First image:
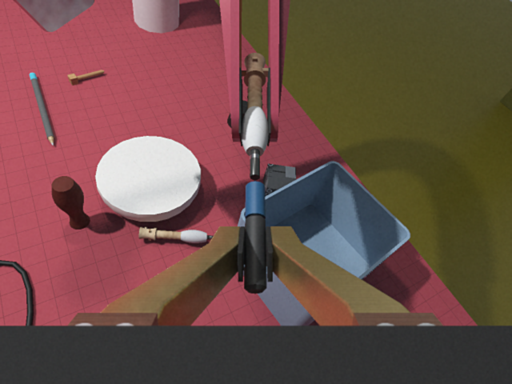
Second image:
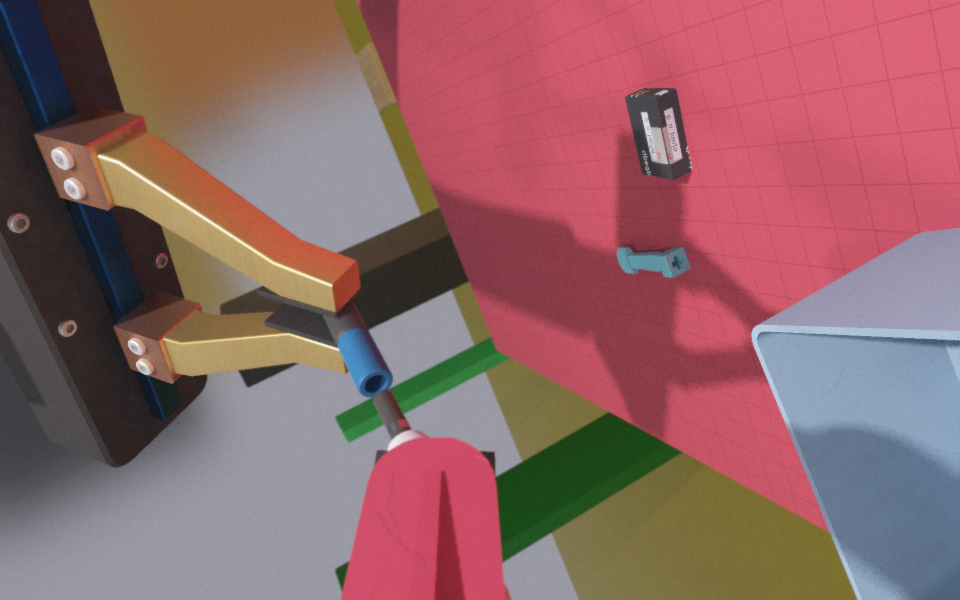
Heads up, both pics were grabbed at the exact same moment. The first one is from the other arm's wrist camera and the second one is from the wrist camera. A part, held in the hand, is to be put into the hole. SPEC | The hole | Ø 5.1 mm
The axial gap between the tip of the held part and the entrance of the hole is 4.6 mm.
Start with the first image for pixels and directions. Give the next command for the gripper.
It's lined up and straight, so push it straight in.
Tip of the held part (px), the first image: [254, 177]
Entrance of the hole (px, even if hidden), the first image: [255, 186]
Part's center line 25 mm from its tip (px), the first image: [254, 134]
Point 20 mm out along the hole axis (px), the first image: [255, 150]
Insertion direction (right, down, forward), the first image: [0.00, 0.84, -0.54]
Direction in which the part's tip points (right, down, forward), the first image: [0.00, 0.84, -0.54]
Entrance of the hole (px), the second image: [376, 384]
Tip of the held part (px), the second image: [382, 397]
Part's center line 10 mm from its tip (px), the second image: [399, 429]
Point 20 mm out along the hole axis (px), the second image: [408, 448]
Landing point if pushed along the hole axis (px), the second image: [375, 383]
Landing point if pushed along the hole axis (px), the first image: [254, 186]
